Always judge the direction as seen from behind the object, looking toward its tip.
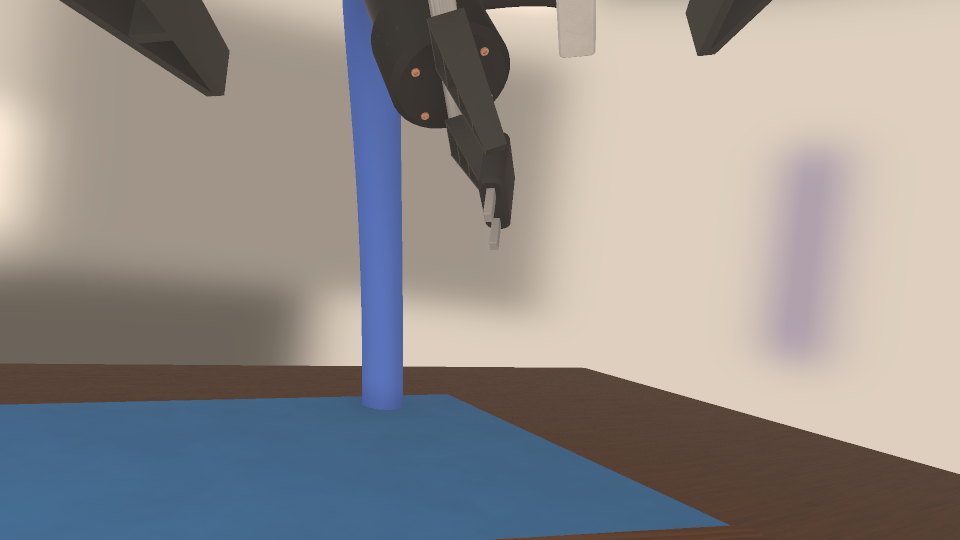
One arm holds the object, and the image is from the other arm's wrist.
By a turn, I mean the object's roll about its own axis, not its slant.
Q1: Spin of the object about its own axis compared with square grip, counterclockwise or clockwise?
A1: Clockwise
